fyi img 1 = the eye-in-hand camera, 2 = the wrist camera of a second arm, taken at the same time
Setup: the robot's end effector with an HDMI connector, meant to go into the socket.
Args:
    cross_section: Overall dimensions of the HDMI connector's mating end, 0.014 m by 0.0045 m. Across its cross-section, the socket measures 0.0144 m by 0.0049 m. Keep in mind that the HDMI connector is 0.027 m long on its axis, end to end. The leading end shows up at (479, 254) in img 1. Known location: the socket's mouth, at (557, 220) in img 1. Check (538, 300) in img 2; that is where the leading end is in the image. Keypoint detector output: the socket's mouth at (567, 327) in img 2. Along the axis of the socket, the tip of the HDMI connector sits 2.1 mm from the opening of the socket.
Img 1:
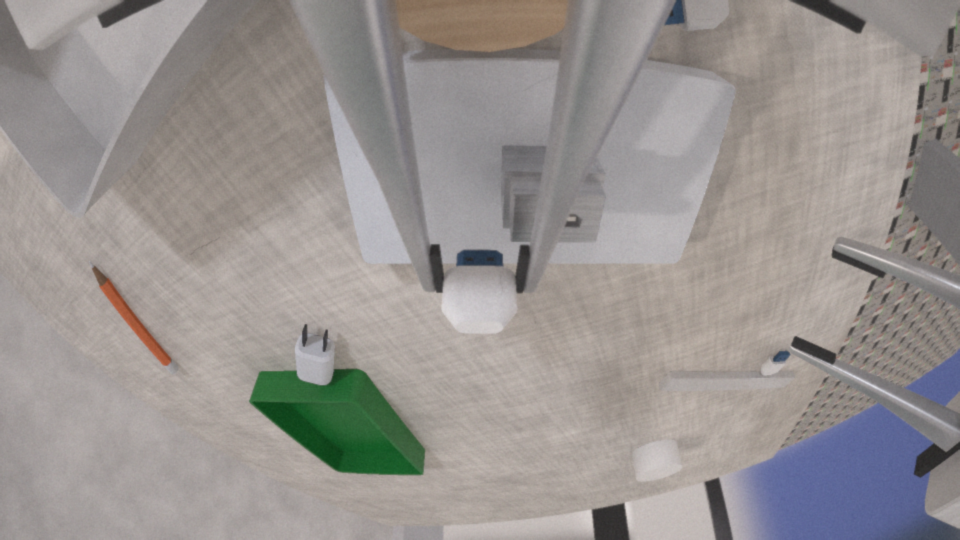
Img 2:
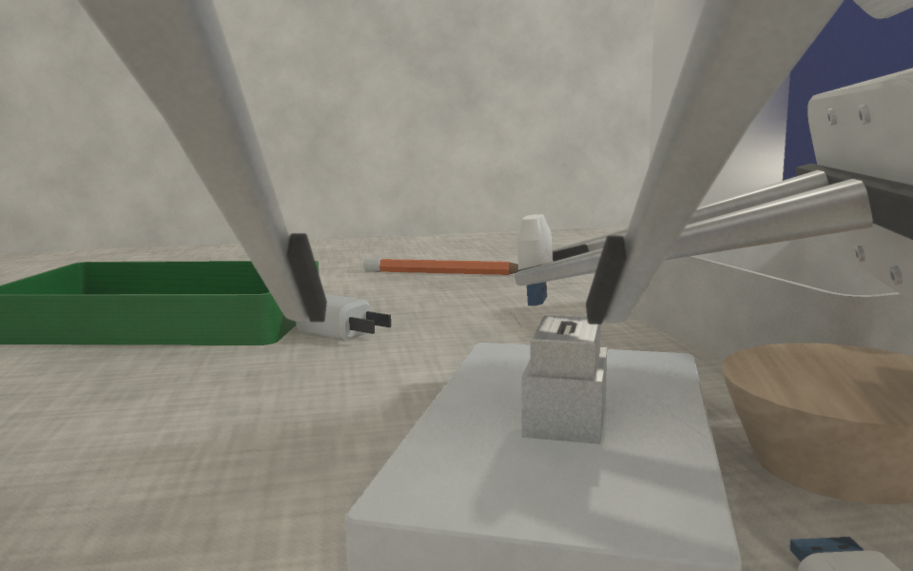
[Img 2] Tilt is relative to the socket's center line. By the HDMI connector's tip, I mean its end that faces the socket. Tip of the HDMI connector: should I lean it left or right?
Left.

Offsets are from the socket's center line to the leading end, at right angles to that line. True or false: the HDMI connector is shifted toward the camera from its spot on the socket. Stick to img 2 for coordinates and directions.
False

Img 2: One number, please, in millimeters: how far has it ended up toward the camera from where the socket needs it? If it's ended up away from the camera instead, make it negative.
-24 mm

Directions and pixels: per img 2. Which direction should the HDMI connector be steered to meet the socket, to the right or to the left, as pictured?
It should be steered to the right.

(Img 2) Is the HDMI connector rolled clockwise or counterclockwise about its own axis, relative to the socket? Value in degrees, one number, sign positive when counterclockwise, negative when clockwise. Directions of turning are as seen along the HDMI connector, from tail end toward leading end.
-1

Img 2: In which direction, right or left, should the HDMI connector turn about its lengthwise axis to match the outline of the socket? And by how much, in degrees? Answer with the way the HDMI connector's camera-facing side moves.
right, 1°
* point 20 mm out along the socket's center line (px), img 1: (568, 266)
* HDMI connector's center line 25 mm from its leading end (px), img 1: (479, 321)
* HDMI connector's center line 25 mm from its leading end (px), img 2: (533, 223)
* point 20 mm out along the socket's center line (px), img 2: (568, 259)
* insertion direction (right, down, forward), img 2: [0.02, 0.98, 0.20]
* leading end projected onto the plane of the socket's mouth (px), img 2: (538, 307)
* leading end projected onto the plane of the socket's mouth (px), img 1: (479, 250)

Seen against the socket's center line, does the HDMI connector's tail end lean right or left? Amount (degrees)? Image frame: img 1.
left, 1°

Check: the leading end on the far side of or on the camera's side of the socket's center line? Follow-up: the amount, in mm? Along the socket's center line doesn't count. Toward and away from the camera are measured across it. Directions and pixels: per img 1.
far side, 8 mm

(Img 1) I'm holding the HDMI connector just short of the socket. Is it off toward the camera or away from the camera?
It's off away from the camera.
